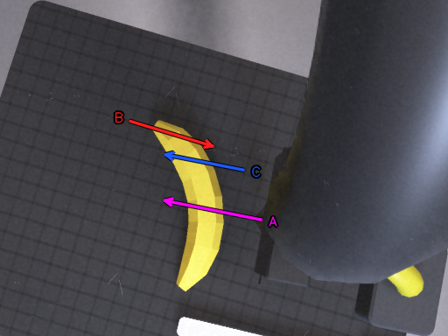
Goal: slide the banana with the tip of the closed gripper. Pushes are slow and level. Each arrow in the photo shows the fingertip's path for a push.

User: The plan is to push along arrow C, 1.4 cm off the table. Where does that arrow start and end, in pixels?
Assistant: From (243, 169) to (165, 154)

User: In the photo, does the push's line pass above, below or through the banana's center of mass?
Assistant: Above it

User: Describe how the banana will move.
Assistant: It slides, and turns counterclockwise by about 25° (seen from above).
